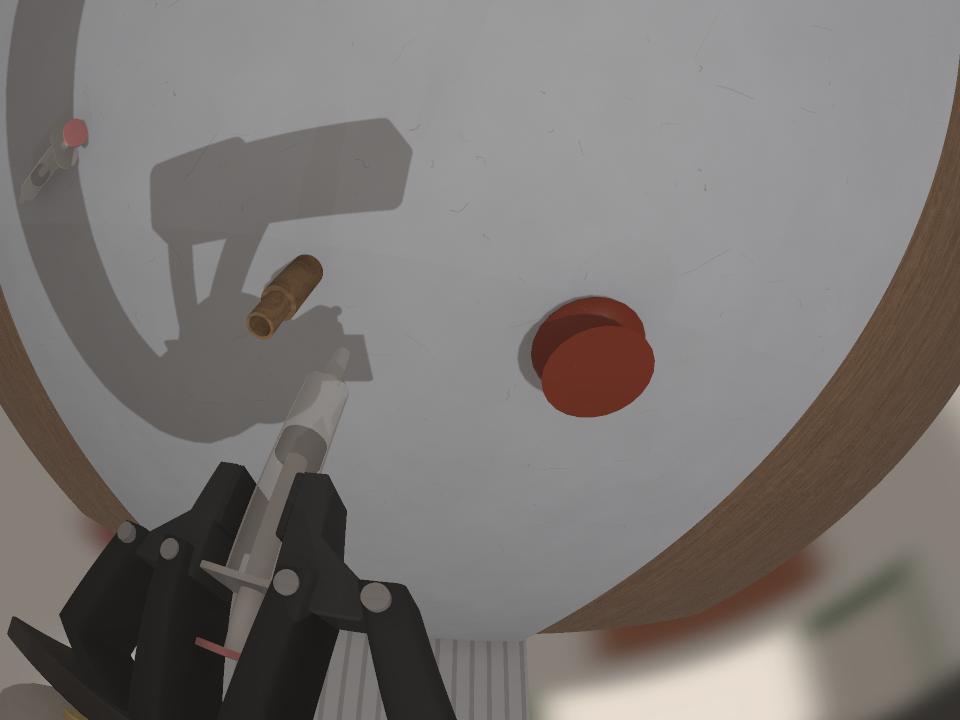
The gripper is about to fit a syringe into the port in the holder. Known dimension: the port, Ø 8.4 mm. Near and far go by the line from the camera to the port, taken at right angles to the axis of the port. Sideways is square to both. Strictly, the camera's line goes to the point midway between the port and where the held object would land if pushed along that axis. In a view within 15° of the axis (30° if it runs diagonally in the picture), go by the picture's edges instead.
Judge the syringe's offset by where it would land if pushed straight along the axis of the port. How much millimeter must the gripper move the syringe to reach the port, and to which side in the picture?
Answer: 28.5 mm to the left
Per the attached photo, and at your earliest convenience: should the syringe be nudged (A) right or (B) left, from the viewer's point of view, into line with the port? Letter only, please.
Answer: B
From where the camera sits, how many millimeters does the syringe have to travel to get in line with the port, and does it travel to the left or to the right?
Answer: 28.5 mm, to the left
